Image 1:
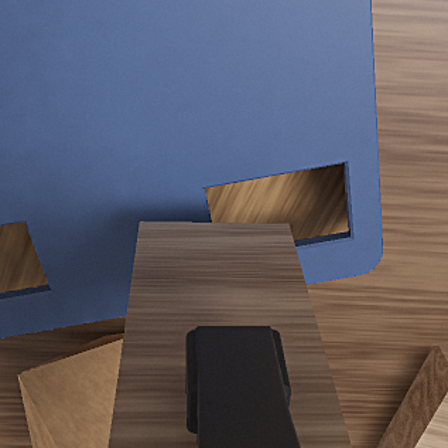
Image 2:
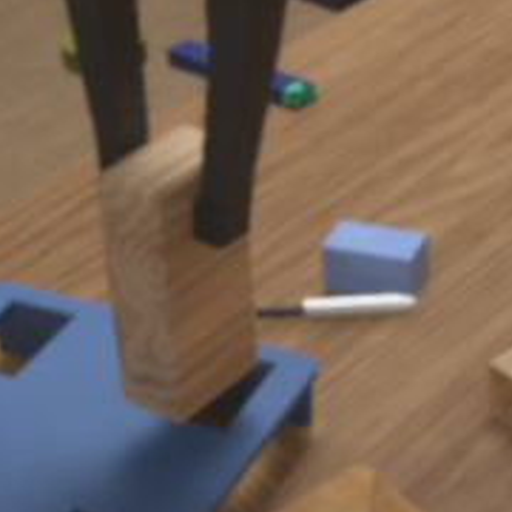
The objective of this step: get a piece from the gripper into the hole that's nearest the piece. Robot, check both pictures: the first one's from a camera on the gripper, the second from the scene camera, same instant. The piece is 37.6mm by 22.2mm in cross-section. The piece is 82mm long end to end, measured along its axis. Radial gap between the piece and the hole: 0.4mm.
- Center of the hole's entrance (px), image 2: (218, 387)
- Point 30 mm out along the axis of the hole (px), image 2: (215, 312)
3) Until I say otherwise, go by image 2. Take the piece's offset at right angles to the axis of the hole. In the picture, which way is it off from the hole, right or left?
left
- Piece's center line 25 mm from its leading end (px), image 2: (185, 319)
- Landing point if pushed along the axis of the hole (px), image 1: (211, 231)
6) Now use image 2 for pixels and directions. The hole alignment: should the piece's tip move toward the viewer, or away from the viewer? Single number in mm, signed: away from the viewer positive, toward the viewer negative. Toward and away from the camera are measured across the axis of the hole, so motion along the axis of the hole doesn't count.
17.9
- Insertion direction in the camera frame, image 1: [-0.06, -0.56, 0.82]
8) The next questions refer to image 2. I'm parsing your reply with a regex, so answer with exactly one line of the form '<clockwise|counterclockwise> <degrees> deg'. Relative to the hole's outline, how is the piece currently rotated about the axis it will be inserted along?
clockwise 12 deg
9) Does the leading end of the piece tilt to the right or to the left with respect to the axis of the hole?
Right
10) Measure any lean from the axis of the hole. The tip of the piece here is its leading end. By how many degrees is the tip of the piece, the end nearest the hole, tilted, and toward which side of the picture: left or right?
2° to the right
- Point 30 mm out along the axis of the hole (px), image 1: (294, 272)
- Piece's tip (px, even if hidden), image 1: (213, 259)
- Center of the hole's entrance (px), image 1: (280, 214)
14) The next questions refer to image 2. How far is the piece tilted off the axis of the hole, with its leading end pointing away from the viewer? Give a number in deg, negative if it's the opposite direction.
-1
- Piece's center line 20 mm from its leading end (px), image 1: (216, 300)
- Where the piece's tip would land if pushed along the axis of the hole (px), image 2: (193, 422)
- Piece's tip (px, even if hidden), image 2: (191, 384)
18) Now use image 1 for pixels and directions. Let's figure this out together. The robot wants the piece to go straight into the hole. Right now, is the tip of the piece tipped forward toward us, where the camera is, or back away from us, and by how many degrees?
Back away from us, 2 degrees.
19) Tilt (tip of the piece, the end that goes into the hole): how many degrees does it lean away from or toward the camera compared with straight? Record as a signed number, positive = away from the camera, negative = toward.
2°
